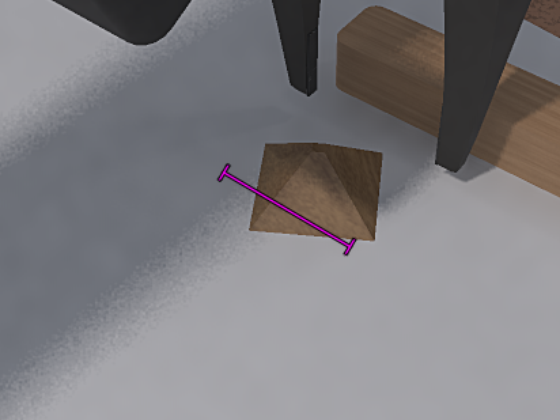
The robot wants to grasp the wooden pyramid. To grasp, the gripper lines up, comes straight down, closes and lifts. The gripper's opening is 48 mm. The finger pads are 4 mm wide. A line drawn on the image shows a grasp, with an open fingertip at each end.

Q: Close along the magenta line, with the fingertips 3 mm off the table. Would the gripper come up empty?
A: Yes.
